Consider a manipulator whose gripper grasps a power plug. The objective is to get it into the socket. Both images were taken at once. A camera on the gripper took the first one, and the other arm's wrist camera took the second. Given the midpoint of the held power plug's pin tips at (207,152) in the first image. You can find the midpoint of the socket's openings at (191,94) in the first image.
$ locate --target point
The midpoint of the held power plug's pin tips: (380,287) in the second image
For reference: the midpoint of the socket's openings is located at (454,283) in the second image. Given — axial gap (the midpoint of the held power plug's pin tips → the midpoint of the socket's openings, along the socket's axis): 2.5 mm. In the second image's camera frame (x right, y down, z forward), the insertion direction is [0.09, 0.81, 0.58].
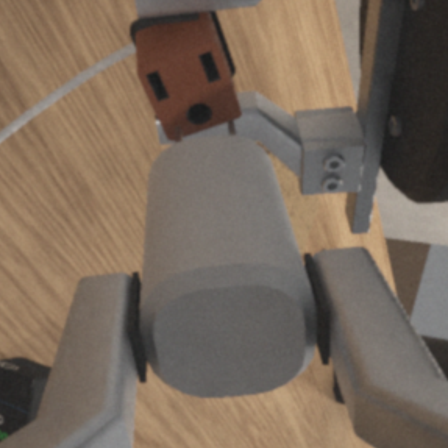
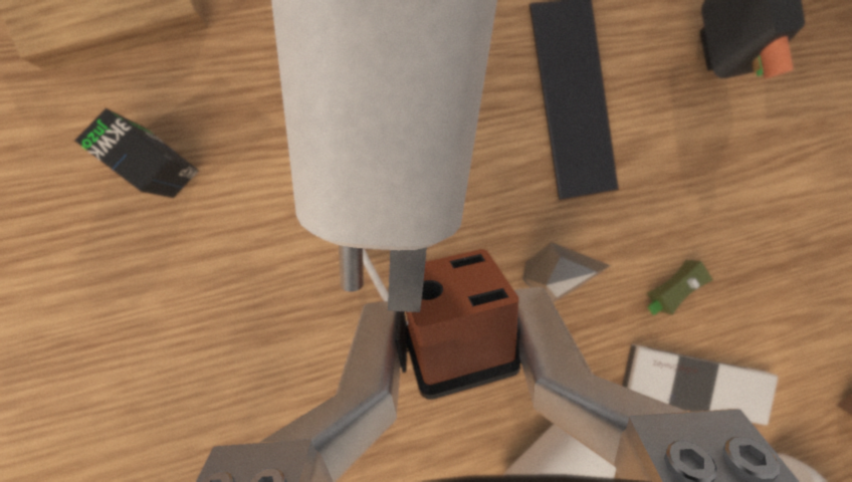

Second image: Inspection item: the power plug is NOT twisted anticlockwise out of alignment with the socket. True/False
True
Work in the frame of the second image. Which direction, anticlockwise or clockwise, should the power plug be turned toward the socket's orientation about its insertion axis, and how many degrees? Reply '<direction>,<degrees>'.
anticlockwise,13
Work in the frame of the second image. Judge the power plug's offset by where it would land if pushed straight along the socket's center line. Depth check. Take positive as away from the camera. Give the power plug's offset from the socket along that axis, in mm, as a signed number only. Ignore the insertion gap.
-0.8
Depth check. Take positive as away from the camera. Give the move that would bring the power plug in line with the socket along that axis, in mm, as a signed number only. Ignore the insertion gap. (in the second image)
+0.8
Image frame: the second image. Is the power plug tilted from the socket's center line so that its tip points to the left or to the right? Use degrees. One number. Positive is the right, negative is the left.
-11
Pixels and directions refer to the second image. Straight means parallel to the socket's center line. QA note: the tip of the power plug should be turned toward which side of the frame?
Right
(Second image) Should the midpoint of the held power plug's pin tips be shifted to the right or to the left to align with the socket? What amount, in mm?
right, 15.8 mm
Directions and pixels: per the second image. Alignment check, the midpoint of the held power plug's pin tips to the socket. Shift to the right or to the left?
right
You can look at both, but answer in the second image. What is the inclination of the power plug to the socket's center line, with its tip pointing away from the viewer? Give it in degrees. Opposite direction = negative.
-1
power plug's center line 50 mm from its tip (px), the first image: (223,283)
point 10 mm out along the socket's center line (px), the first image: (195,119)
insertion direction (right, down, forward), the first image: [-0.07, -0.66, 0.74]
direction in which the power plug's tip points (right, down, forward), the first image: [-0.01, -0.52, 0.85]
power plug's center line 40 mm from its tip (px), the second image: (385,84)
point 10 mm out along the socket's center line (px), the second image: (452,246)
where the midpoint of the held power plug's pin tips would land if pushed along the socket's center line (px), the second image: (382,296)
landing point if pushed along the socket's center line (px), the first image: (206,146)
